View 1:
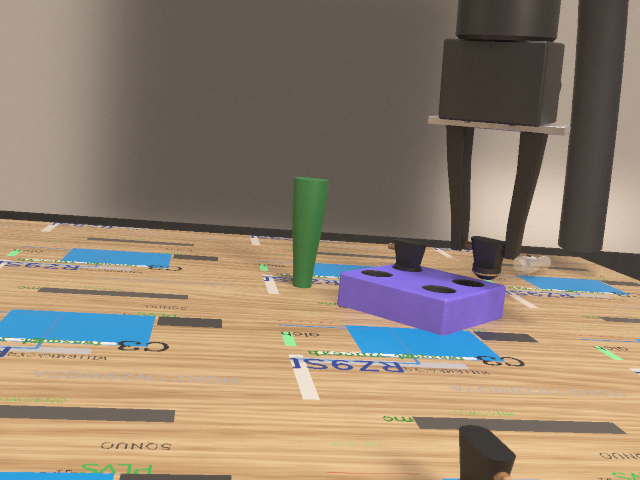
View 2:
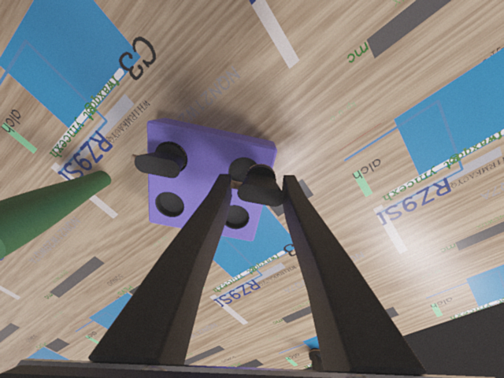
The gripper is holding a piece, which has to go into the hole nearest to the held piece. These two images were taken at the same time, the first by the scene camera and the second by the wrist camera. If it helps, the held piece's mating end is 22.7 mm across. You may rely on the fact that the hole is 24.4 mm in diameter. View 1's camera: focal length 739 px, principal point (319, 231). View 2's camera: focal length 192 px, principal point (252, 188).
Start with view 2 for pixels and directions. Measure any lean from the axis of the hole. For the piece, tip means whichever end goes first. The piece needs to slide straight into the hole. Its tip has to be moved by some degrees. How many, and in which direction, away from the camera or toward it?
6 degrees, away from the camera.
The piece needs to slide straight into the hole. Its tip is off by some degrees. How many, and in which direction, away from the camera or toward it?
6 degrees, toward the camera.
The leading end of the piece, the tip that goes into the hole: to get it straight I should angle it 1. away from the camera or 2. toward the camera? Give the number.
1
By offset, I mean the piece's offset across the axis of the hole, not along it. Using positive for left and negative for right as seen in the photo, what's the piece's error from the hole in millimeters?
-13 mm
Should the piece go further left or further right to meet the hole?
left
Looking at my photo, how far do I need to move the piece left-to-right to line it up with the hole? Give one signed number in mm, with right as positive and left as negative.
-13 mm
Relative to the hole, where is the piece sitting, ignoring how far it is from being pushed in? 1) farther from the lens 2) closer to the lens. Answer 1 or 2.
2
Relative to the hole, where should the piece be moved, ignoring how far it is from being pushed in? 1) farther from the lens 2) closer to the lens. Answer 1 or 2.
1
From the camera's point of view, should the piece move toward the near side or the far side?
Toward the far side.
